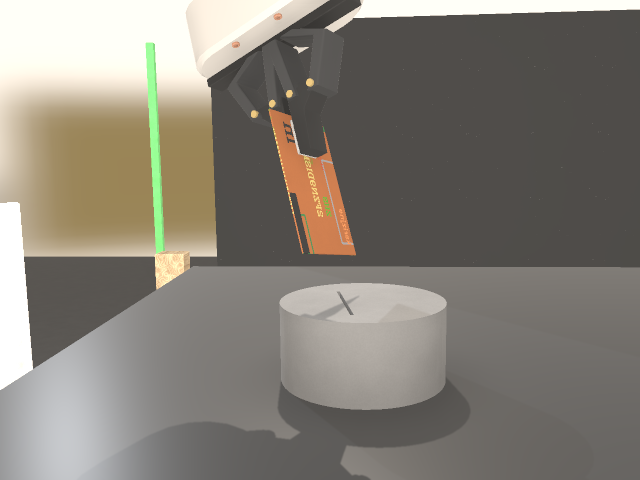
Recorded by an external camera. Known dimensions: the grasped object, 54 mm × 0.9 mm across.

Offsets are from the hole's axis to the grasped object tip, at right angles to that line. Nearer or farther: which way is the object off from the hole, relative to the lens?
Farther
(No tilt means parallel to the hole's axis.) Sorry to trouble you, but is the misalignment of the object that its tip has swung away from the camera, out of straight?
No
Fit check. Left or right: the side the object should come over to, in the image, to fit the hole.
Right
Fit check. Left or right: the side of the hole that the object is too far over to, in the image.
Left
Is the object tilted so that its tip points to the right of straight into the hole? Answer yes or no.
yes
